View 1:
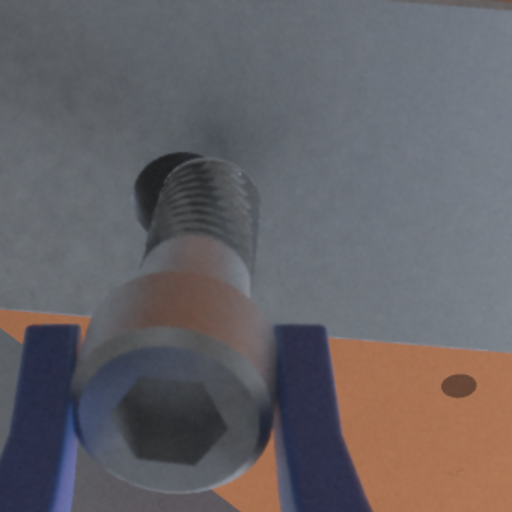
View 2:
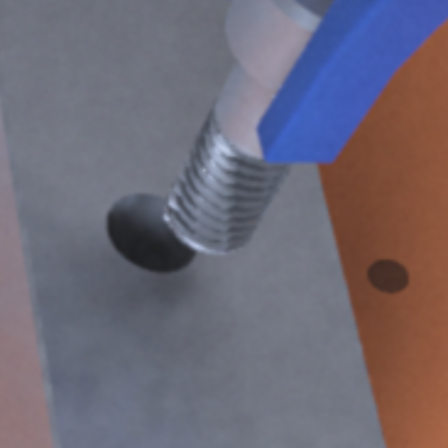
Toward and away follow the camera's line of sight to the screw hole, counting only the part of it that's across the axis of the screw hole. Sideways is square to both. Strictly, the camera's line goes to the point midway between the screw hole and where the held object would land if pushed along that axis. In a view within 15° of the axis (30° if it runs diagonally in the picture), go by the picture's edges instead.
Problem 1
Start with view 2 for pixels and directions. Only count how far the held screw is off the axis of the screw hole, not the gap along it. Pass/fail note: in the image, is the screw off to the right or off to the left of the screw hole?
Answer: Off to the right
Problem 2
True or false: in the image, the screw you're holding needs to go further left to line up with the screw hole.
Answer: True
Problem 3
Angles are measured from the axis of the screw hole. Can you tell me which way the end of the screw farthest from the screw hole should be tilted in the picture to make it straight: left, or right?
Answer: Right
